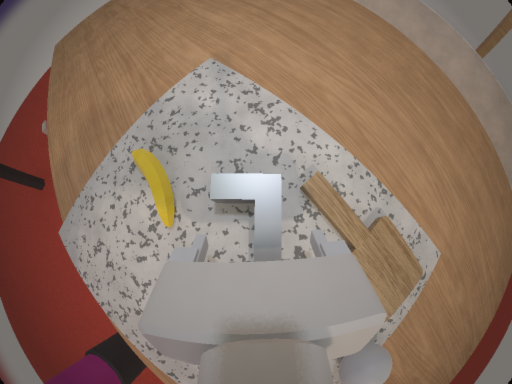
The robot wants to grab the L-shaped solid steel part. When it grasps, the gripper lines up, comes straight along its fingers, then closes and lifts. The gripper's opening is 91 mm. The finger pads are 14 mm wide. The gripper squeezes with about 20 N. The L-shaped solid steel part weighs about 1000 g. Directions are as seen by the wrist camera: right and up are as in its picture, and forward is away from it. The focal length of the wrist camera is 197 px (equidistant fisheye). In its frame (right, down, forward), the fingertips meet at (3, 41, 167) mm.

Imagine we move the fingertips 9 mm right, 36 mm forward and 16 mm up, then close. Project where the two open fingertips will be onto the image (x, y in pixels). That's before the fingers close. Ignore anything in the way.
(223, 218) and (309, 214)

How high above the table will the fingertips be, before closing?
14 mm

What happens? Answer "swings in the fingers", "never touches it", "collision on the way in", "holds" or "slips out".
holds

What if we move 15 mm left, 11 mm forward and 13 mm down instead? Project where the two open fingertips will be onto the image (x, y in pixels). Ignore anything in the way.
(195, 250) and (290, 248)
